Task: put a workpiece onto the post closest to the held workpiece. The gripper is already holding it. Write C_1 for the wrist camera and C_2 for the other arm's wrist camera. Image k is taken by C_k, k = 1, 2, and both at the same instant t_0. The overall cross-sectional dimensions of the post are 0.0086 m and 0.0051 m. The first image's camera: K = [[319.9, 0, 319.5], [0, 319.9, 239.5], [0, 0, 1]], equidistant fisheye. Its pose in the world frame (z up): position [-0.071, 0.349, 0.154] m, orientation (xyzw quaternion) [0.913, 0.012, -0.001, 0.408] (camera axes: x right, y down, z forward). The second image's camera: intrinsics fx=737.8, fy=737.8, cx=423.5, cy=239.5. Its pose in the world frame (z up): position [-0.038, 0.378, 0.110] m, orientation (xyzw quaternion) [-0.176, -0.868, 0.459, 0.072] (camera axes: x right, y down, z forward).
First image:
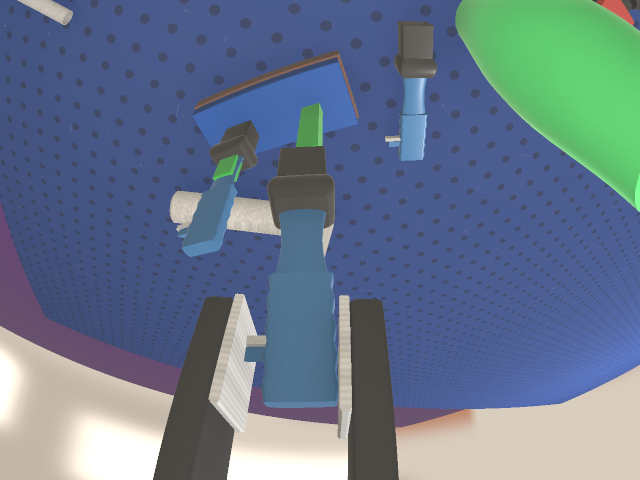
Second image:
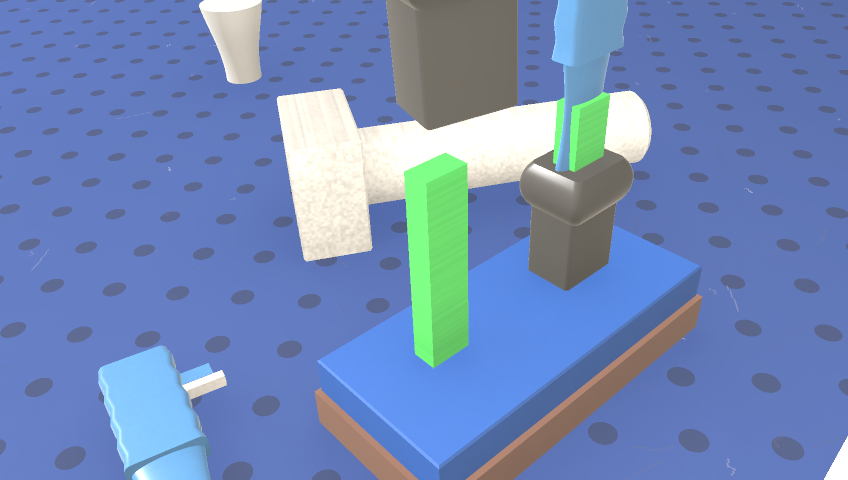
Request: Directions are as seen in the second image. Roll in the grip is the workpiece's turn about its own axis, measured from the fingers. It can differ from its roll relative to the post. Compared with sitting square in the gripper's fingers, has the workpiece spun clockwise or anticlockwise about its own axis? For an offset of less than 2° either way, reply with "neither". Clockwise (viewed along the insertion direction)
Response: neither
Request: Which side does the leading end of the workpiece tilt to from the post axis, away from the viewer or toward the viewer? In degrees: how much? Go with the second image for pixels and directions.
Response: Away, 1°
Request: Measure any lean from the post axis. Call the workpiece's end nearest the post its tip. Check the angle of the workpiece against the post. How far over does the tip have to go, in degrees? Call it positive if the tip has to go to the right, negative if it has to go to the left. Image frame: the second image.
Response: -2°
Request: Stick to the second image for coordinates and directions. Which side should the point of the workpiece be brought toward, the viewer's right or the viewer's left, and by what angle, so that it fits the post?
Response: The viewer's left, 2°
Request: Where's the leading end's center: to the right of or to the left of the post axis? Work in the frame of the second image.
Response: Right
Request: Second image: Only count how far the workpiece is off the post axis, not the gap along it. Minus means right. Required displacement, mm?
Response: 3.2 mm
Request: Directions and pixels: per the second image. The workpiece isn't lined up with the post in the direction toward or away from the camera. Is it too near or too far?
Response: Too near
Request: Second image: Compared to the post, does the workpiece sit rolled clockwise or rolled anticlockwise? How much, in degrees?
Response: Clockwise, 16°
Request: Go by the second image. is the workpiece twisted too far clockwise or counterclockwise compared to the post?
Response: clockwise
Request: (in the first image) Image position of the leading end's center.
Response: [303, 160]
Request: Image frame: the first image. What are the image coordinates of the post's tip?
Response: [308, 153]
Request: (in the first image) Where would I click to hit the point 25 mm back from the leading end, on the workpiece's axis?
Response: [302, 213]
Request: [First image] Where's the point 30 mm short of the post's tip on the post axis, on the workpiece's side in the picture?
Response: [304, 209]
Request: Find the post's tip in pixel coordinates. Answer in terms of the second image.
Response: [435, 167]
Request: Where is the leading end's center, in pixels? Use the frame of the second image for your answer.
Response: [456, 104]
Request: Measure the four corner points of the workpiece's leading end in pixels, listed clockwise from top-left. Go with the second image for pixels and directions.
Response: [394, 103], [482, 80], [520, 105], [427, 132]
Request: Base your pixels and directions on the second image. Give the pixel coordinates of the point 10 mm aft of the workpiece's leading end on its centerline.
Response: [452, 34]
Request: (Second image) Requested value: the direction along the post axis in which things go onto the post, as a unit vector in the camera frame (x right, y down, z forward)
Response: [0.04, 0.82, 0.57]
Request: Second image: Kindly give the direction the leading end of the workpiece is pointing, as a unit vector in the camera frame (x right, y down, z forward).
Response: [0.07, 0.82, 0.57]
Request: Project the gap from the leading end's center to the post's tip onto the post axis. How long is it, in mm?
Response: 12.3 mm
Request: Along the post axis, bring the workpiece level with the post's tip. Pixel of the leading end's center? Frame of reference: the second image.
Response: [457, 181]
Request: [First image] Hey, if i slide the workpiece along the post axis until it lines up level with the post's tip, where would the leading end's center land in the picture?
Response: [305, 141]
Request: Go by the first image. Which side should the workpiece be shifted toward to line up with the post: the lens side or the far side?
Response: the far side
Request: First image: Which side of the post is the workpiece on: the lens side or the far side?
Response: the lens side
